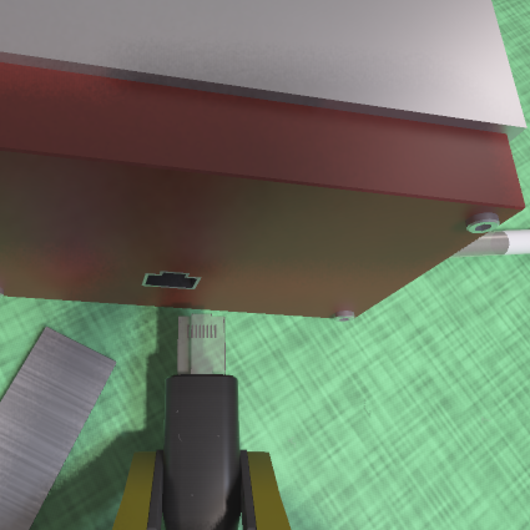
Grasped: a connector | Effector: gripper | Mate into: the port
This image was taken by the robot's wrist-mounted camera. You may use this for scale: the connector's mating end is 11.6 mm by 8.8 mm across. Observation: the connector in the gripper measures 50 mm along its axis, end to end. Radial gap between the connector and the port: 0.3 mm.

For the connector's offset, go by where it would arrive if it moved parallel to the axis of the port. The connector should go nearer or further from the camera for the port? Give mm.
Nearer, 6 mm.

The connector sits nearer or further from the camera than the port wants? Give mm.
Further, 6 mm.

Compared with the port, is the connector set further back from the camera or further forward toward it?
Further back

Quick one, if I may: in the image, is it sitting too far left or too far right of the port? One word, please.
right

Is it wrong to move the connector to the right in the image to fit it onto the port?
Yes

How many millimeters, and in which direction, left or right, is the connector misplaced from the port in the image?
8 mm, right
